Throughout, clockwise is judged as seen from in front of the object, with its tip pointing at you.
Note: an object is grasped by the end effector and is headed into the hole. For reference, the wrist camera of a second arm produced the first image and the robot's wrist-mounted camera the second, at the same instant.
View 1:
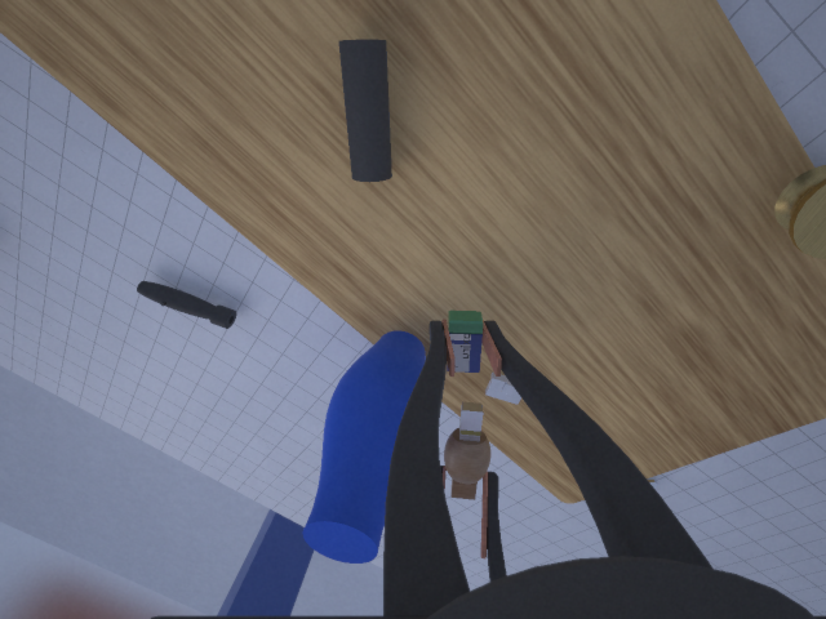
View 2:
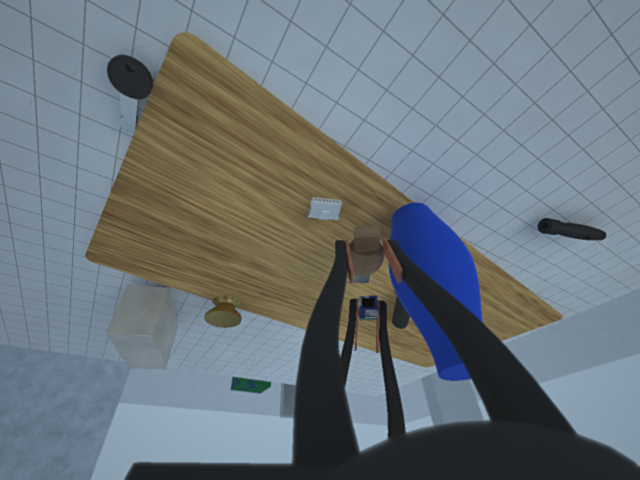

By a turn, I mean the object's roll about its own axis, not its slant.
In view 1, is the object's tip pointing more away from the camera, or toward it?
toward
